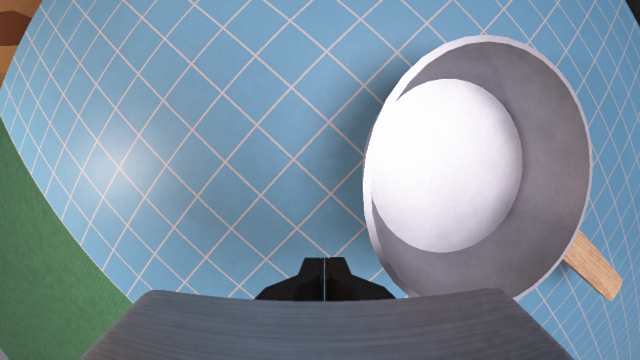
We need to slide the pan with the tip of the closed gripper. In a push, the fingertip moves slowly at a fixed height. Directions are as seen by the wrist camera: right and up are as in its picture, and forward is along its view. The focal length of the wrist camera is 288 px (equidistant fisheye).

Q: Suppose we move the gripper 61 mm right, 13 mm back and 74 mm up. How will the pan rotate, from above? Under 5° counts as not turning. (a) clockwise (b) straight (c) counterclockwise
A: a

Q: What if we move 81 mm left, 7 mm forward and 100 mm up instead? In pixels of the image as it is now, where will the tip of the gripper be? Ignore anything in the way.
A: (180, 84)

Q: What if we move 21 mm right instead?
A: (367, 272)

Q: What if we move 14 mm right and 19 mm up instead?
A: (353, 236)

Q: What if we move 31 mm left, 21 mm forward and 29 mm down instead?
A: (271, 306)

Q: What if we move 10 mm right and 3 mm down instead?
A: (343, 278)

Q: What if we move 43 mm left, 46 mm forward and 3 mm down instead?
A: (258, 254)

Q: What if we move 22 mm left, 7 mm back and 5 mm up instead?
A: (278, 268)
